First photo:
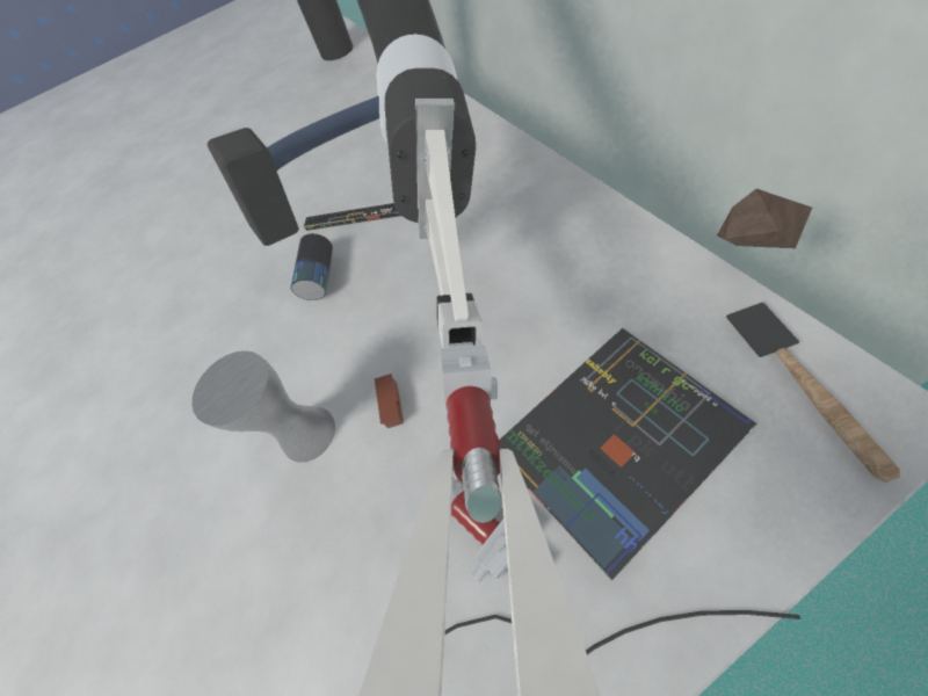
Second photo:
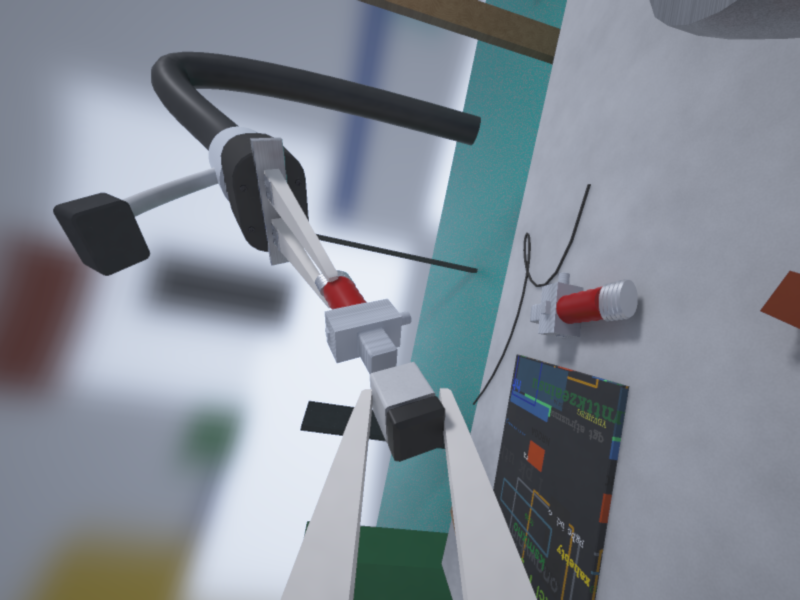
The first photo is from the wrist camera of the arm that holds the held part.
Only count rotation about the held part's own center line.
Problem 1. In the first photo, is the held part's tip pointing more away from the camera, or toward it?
Away
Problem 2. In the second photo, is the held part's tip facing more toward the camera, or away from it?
Toward
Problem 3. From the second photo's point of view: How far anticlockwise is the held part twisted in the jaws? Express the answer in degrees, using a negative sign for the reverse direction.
-1
